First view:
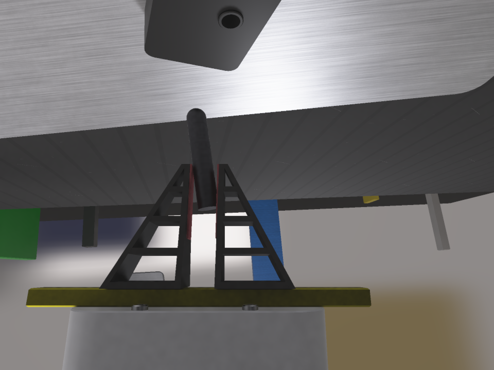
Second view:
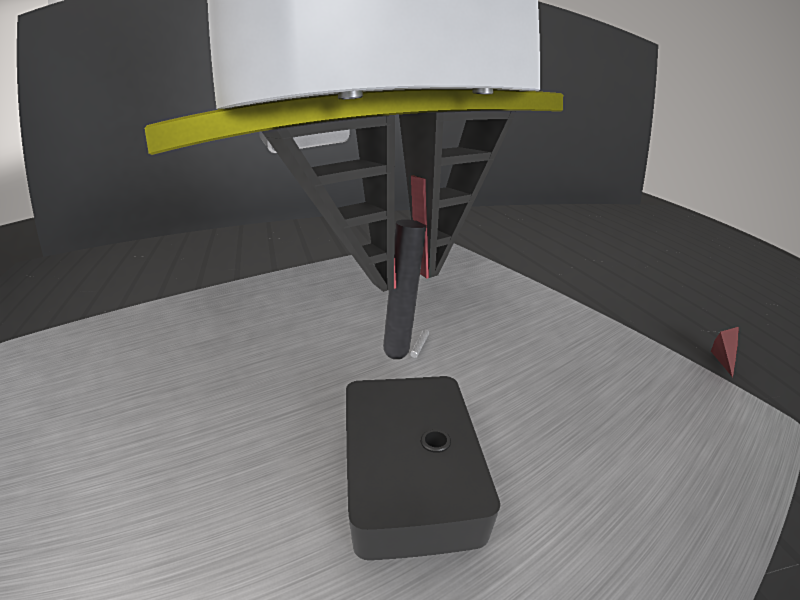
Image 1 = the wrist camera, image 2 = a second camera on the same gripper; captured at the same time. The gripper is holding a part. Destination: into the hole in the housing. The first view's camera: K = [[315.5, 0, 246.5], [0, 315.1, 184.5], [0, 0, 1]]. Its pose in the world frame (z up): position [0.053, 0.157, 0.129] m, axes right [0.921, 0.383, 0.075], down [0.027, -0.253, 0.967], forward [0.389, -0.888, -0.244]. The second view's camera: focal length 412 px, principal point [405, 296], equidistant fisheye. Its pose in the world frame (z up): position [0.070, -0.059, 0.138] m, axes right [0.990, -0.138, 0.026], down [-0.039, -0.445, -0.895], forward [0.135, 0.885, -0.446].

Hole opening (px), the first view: [230, 21]
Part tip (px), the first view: [195, 109]
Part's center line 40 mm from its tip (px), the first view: [208, 205]
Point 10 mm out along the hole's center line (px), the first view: [232, 40]
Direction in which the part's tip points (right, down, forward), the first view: [-0.16, -0.96, 0.22]
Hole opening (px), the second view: [435, 439]
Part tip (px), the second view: [395, 357]
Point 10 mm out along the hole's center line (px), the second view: [437, 420]
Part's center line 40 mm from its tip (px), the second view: [410, 228]
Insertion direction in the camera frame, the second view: [-0.03, 0.89, 0.45]
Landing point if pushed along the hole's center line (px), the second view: [393, 452]
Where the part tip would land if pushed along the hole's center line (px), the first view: [191, 21]
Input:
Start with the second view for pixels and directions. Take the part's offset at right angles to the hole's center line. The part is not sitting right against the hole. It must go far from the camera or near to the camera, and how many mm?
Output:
Far from the camera, by 8.1 mm.
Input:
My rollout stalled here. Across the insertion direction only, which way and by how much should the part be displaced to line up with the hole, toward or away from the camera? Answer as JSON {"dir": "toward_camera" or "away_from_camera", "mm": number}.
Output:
{"dir": "away_from_camera", "mm": 8.1}
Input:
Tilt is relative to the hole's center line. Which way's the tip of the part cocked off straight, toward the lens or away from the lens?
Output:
Toward
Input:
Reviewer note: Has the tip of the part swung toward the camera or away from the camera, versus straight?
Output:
The tip has swung 1.5° toward the camera.
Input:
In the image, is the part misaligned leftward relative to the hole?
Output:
Yes
